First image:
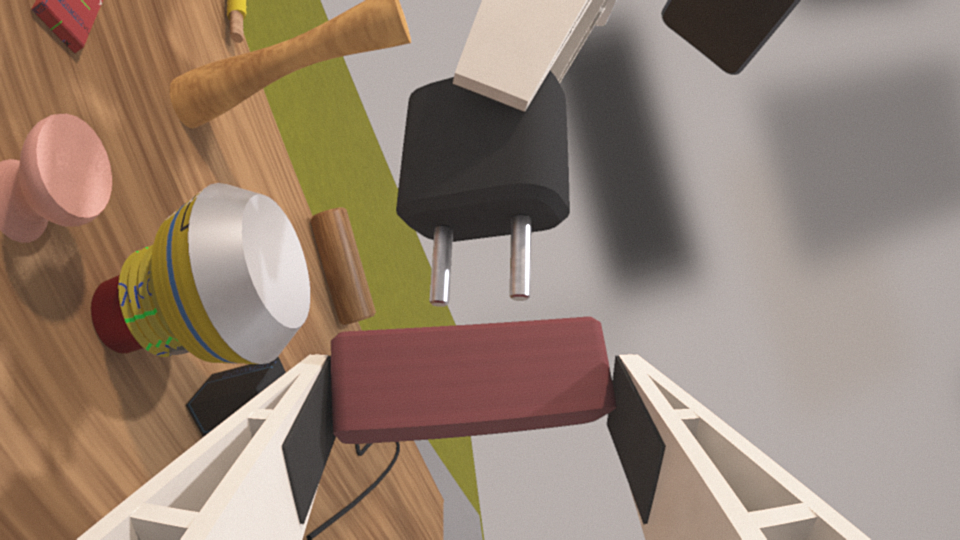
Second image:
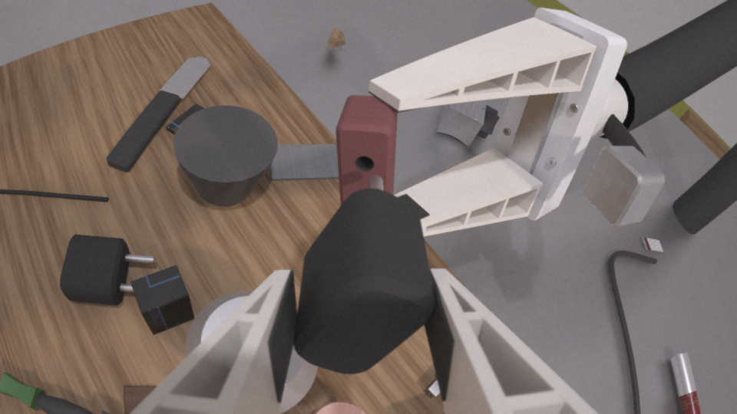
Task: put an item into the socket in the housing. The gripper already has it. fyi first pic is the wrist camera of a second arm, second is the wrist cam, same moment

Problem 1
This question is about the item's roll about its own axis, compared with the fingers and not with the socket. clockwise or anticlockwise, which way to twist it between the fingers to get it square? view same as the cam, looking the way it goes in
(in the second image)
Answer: anticlockwise
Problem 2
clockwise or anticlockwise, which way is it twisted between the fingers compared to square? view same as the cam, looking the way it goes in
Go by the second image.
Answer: clockwise
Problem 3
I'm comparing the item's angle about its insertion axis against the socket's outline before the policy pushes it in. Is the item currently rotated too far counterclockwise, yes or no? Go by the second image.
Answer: No.
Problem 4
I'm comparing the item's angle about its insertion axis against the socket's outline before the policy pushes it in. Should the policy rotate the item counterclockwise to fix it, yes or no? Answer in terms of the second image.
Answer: Yes.
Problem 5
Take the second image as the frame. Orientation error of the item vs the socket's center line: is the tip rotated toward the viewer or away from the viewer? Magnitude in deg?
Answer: Away, 9 degrees
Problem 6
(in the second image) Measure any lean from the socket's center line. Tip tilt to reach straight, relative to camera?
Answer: 9° toward the camera.
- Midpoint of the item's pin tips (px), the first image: [478, 302]
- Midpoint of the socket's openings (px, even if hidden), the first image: [482, 335]
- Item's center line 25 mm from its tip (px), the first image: [482, 195]
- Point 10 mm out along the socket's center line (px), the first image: [477, 291]
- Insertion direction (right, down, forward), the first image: [0.11, 0.90, -0.41]
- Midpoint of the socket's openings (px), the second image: [364, 185]
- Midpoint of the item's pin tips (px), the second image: [359, 200]
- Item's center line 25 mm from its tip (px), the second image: [360, 253]
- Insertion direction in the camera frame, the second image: [0.15, -0.71, 0.69]
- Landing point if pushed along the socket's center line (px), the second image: [363, 185]
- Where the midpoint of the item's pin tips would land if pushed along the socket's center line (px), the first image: [482, 336]
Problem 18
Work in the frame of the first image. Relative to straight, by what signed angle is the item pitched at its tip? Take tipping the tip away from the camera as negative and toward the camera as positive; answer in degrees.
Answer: -8°
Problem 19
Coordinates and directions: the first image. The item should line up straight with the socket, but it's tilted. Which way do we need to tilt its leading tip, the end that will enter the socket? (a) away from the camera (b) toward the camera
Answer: b
